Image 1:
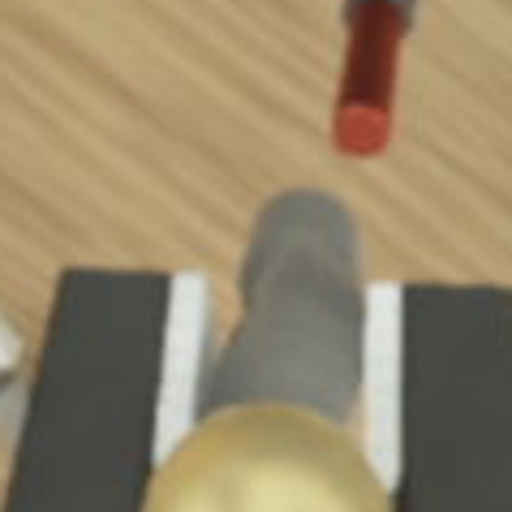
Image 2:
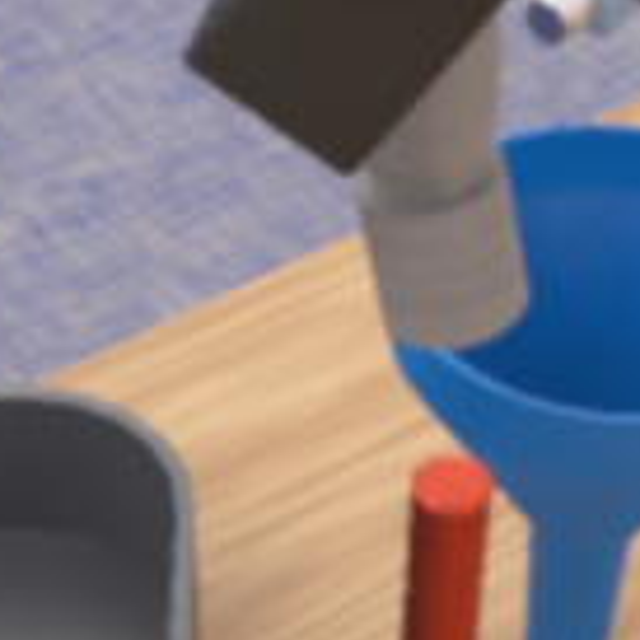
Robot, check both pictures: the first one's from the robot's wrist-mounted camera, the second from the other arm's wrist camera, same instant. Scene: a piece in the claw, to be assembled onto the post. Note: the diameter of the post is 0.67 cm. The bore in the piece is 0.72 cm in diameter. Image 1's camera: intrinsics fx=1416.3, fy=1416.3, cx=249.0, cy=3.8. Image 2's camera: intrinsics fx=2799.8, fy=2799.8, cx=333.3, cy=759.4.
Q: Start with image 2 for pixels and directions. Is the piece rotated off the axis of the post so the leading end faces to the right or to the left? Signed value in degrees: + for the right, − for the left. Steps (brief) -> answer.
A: Leading end at x=454, y=307
10 mm back along its center line: x=431, y=191
If it were straight, that would be at x=463, y=199
The difference has a component of 32.3 px to the left
At about 14.12 px/mm, that's 32.3 / 14.12 = 2.3 mm
Its rear end leans asin(2.3 / 10) = 13° that way, so its leading end points to the right
=> 13
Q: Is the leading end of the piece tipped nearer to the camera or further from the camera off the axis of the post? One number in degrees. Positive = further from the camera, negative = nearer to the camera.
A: -6
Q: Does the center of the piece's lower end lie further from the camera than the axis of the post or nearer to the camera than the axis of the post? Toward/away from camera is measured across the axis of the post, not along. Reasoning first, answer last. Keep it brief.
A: Image 2: leading end at x=454, y=307, post at x=452, y=479
Image 1: leading end at x=304, y=239, post at x=359, y=135
Let g be the gap along the axis, d the offset away from image 2's camera, and s the offset to the right in image 2
s ≈ -0.9 mm
In image 2 it looks 12.6 mm out along the axis: 0.72 g + 0.7 d = 12.6
In image 1 it looks -3.8 mm across the axis (right is positive): 0.97 d + 0.25 s = -3.8
Solving: g = 21.1 mm, d = -3.7 mm
=> Nearer
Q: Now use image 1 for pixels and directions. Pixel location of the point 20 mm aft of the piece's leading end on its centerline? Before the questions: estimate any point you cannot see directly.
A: x=293, y=326
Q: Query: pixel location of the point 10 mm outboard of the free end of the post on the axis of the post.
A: x=352, y=184
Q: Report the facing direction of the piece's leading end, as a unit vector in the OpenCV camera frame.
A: [0.09, -0.20, 0.98]
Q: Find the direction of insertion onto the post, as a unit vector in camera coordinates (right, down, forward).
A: [0.14, -0.42, 0.89]
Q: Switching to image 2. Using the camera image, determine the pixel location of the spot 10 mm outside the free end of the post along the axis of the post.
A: x=460, y=386
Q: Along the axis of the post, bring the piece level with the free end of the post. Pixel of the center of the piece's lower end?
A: x=438, y=511
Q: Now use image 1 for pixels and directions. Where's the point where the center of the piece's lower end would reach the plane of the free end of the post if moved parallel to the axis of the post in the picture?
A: x=325, y=130
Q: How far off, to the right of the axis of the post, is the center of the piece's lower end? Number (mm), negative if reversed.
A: -3.8
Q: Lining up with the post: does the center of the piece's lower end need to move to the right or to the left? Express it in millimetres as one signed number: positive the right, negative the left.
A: 3.8
